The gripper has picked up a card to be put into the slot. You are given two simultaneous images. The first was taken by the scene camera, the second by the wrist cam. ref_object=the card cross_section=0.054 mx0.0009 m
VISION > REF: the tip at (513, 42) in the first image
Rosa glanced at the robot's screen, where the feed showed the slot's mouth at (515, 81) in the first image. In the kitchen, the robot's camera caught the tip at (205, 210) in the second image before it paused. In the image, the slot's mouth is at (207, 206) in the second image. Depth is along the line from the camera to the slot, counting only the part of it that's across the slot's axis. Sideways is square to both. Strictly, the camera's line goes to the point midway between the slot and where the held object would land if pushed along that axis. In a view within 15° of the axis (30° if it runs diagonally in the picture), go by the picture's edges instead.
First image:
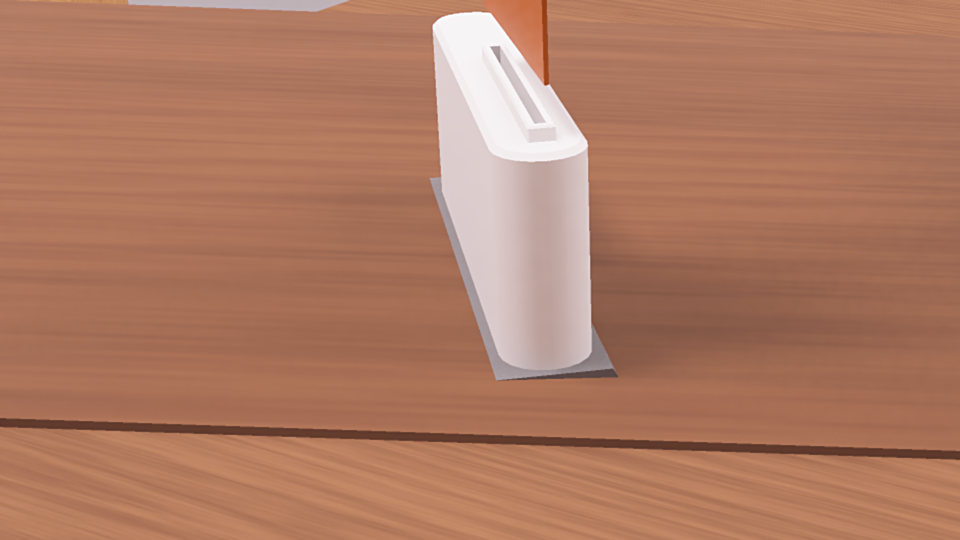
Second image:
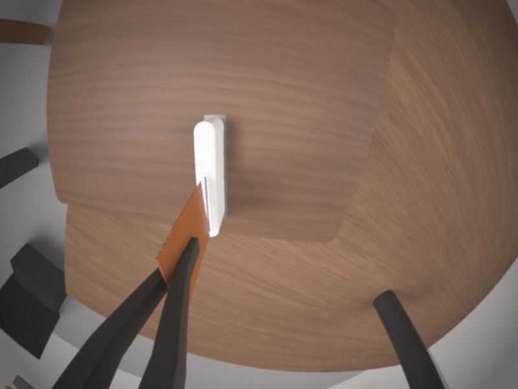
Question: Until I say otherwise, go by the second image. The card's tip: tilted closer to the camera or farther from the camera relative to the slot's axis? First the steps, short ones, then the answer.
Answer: Tip at (205, 210)
30 mm back along its center line: (195, 232)
If it were straight, that would be at (195, 230)
The difference has a component of 1.3 px farther from the camera
At about 1.06 px/mm, that's 1.3 / 1.06 = 1.2 mm
Its rear end leans asin(1.2 / 30) = 2° that way, so its tip points closer to the camera
So: closer

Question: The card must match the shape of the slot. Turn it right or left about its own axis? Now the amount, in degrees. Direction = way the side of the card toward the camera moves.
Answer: right, 3°

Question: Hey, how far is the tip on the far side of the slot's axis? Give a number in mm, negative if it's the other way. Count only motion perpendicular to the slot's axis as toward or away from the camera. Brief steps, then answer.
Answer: The second image: tip at (205, 210), slot at (207, 206)
The first image: tip at (513, 42), slot at (515, 81)
Let g be the gap along the axis, d the offset away from the second image's camera, and s the offset to the right in the second image
s ≈ -0.1 mm
In the second image it looks 3.7 mm out along the axis: 0.53 g + 0.85 d = 3.7
In the first image it looks 7.2 mm out along the axis: 0.96 g - 0.26 d - 0.08 s = 7.2
Solving: g = 7.4 mm, d = -0.3 mm
So: -0.3

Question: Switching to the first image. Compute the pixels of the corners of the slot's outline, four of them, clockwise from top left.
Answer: (489, 46), (499, 45), (546, 122), (533, 123)

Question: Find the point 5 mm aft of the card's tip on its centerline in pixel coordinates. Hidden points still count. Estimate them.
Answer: (512, 16)

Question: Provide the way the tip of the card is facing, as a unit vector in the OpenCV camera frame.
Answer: [0.04, 0.91, 0.42]

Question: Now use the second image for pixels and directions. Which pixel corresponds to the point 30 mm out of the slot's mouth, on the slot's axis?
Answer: (198, 225)

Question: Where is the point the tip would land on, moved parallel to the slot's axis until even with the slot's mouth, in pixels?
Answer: (207, 205)

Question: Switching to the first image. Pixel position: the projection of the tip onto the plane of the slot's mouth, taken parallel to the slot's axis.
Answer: (515, 80)
